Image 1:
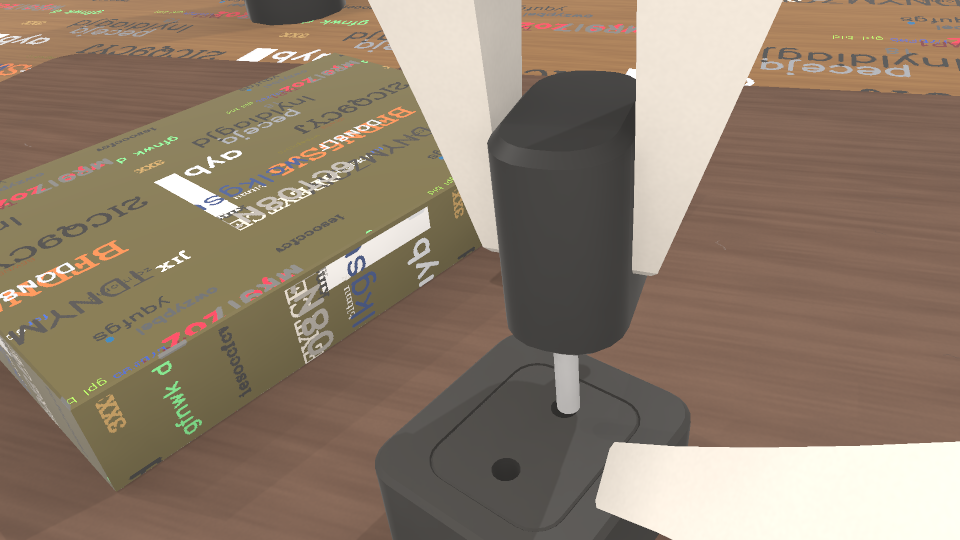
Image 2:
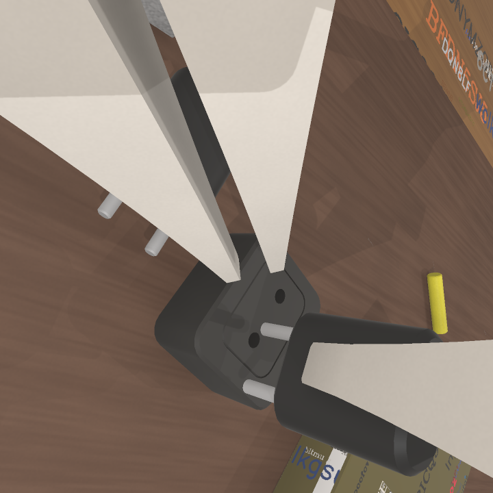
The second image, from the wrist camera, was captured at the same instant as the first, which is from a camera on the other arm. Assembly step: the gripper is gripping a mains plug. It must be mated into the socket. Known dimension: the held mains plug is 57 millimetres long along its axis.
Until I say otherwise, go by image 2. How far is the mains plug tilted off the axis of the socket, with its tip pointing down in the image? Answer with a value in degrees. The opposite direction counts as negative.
1
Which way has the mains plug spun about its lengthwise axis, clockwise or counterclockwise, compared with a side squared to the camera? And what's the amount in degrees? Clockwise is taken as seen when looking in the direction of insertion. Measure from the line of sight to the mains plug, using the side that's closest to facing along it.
5° clockwise
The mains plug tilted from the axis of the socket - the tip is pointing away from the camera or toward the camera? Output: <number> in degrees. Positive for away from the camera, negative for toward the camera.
-1
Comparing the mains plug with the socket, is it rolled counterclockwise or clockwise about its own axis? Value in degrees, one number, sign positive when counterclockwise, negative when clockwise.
18
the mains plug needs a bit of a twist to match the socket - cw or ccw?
cw
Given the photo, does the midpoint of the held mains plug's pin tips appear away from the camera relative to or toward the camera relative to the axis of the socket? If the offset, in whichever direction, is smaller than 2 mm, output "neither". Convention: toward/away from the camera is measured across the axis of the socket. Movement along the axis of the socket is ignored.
toward
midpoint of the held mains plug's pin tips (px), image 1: (581, 373)
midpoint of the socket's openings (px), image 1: (536, 437)
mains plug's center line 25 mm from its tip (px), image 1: (578, 273)
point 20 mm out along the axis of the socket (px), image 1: (532, 359)
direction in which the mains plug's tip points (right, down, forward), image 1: [0.11, 0.81, 0.58]
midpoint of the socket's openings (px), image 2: (267, 317)
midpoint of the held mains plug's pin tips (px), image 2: (255, 356)
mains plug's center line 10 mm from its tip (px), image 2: (278, 362)
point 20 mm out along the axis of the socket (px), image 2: (312, 326)
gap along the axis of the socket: 5.0 mm
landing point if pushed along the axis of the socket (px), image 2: (245, 353)
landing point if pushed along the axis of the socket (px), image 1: (582, 391)
